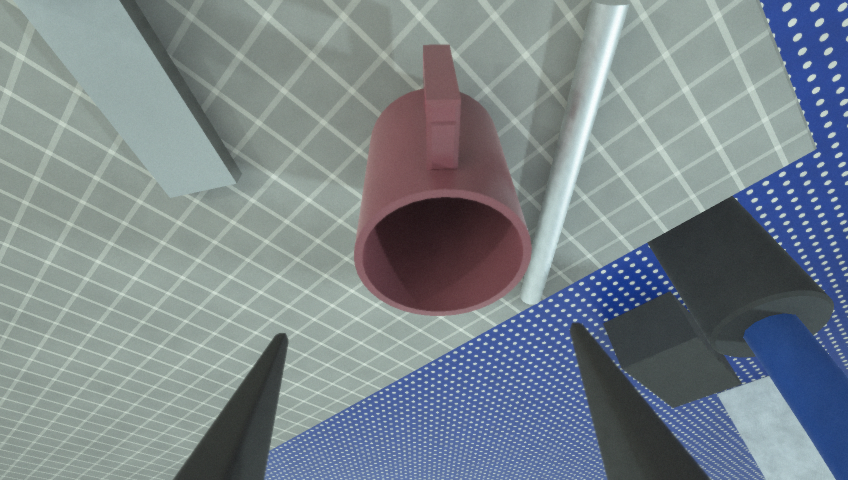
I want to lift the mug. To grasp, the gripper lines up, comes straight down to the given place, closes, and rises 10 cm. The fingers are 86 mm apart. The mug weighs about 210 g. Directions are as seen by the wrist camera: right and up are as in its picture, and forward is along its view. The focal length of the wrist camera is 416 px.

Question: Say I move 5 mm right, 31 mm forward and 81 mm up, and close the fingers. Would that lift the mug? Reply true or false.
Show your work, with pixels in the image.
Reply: Open fingertips: [327, 104] and [555, 95]
Their height above the table: 64 mm
Way in: clear.
The fingers overlap it by 16 mm from their tips.
Width at the pads: 11 mm
Once gripped, the pads press on it head-on.
Weight: about 210 g
Center of mass: [437, 179], 52 mm horizontally from the middle of where it's gripped
The pads can hold that.
Answer: true

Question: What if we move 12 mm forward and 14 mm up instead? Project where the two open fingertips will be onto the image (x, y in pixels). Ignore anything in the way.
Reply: [298, 285] and [558, 276]

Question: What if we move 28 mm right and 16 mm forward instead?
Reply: [384, 325] and [636, 316]

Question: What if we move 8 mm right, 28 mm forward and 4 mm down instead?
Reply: [333, 329] and [565, 320]

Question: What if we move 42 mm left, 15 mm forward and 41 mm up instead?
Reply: [178, 206] and [431, 197]

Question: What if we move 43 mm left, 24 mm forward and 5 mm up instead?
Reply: [188, 306] and [426, 298]

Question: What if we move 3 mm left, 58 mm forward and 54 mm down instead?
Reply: [323, 427] and [518, 420]

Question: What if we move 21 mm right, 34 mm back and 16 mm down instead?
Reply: [330, 445] and [719, 431]

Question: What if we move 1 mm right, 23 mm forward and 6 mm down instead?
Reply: [310, 339] and [551, 330]
